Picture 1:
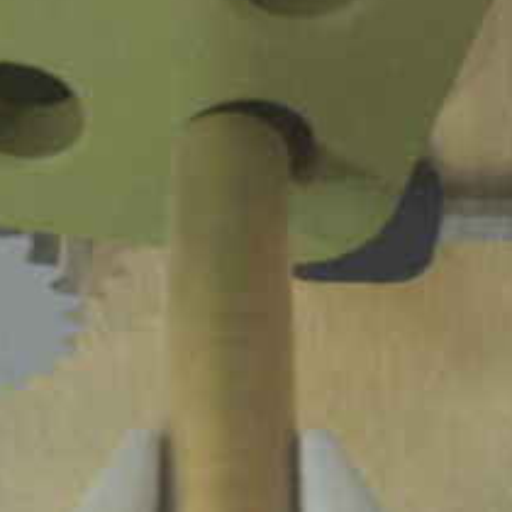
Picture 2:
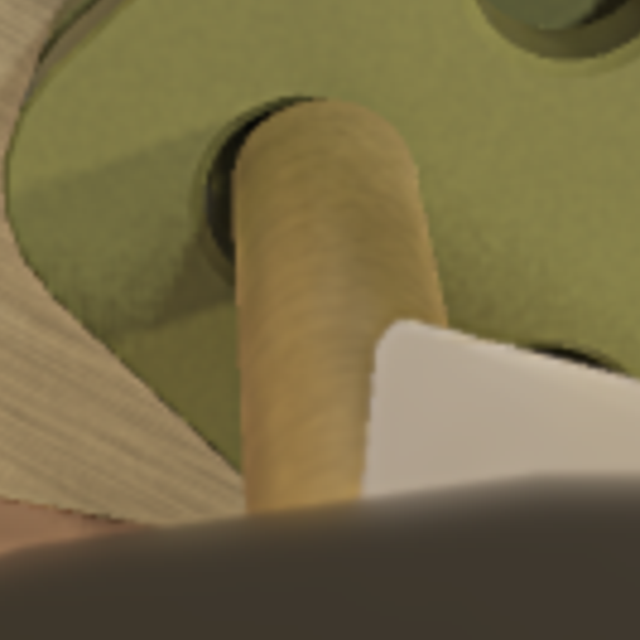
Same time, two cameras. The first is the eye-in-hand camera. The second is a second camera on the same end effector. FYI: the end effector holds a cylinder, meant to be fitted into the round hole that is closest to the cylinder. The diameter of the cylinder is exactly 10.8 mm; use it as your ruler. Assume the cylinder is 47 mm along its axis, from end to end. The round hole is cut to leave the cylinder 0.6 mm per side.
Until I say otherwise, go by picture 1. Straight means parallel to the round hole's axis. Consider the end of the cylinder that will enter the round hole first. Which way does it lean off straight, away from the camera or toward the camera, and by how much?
Away from the camera, 4.7°

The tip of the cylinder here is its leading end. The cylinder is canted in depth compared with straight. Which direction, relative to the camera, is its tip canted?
Away from the camera

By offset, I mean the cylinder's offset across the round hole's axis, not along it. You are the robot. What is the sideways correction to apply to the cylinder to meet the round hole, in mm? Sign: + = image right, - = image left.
+1.9 mm

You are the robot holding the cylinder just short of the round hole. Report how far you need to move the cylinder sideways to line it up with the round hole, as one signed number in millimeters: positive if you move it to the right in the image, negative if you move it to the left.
+1.9 mm

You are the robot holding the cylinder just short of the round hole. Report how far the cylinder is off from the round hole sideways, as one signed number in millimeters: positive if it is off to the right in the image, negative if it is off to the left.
-1.9 mm

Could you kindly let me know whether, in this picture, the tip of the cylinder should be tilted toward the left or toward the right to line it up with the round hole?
The tip should be tilted toward the right.
